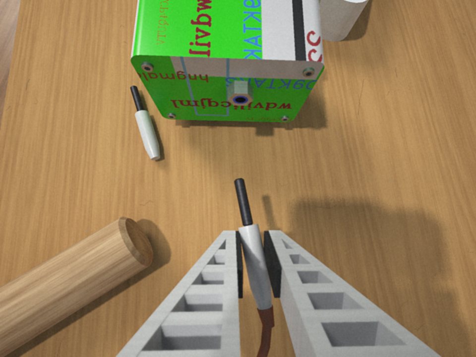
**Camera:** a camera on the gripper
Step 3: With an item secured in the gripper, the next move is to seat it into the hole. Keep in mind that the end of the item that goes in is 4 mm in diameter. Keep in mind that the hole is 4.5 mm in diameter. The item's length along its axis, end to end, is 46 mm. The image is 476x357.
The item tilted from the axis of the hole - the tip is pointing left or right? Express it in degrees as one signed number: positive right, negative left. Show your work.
Tip at (238, 179)
30 mm back along its center line: (255, 259)
If it were straight, that would be at (238, 261)
The difference has a component of 16.7 px right
At about 2.8 px/mm, that's 16.7 / 2.8 = 6.0 mm
Its tail end leans asin(6.0 / 30) = 12° that way, so its tip points left
Final answer: -12
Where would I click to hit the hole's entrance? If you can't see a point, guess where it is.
(240, 99)
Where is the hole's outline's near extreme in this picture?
(240, 96)
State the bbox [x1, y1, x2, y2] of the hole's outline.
[235, 96, 245, 102]
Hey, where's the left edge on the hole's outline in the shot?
(235, 99)
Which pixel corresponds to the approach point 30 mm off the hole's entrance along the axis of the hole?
(240, 169)
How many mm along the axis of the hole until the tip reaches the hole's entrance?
33.8 mm
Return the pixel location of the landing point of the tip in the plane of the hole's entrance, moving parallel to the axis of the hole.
(239, 99)
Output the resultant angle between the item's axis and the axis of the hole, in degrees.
12°
